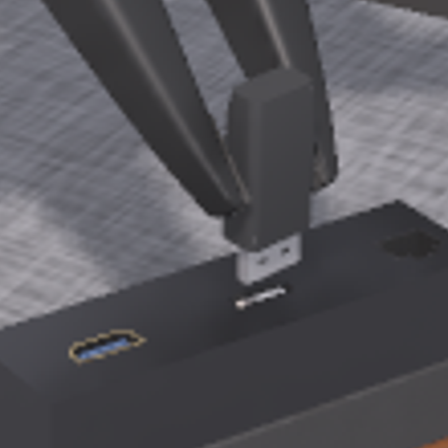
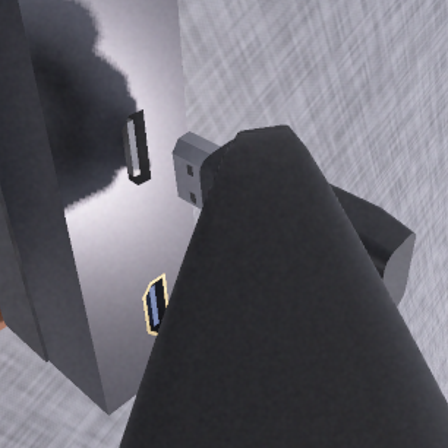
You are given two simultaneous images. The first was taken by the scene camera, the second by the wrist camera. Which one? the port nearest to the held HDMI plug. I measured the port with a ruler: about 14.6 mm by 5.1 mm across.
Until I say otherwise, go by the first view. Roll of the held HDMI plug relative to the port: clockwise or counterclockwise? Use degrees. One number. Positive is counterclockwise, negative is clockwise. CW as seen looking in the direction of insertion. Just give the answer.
+5
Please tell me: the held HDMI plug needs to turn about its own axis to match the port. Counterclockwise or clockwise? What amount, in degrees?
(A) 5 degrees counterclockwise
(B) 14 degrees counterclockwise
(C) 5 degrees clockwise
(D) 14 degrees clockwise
C
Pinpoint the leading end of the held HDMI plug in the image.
[265, 269]
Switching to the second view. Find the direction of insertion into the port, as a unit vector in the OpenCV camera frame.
[-0.73, -0.39, 0.56]
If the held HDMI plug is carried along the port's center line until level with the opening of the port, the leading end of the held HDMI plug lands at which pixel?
[153, 153]
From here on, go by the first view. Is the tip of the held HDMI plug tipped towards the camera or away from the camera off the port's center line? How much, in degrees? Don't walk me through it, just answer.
Away, 3 degrees
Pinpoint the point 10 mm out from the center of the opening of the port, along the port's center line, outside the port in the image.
[262, 251]
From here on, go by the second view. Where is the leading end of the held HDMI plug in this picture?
[183, 168]
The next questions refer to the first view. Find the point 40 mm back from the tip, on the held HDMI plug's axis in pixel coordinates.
[271, 98]
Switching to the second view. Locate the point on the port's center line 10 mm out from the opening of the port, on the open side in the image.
[173, 170]
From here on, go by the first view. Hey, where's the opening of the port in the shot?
[260, 293]
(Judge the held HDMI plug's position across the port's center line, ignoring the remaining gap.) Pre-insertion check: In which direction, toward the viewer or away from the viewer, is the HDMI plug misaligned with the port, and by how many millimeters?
Toward the viewer, 4.2 mm
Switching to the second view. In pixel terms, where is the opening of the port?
[136, 150]
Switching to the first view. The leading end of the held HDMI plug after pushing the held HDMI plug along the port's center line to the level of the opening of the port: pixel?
[263, 303]
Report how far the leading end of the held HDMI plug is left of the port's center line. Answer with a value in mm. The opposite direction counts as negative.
-0.6
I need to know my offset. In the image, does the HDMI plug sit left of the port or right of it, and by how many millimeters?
Right of it, 0.6 mm
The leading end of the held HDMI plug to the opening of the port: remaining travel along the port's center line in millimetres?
8.2 mm
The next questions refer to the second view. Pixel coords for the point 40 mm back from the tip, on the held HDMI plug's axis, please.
[376, 271]
